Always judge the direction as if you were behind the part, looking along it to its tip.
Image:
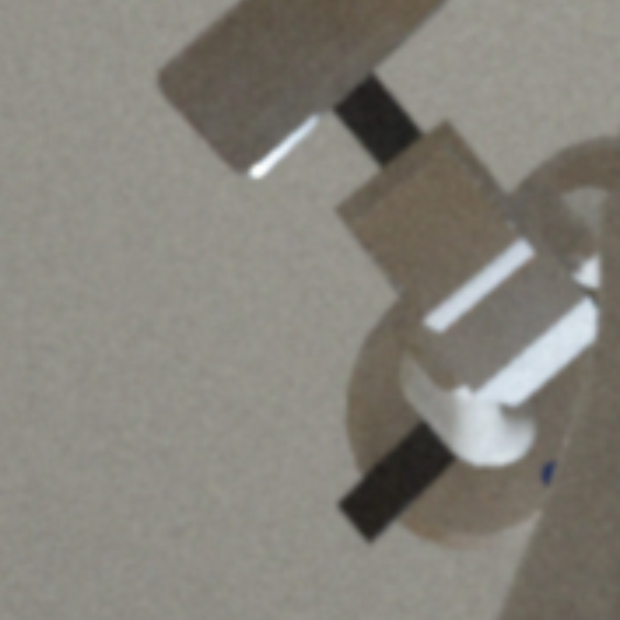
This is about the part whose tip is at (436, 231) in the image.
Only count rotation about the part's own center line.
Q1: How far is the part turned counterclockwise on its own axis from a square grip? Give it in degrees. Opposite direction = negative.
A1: +4
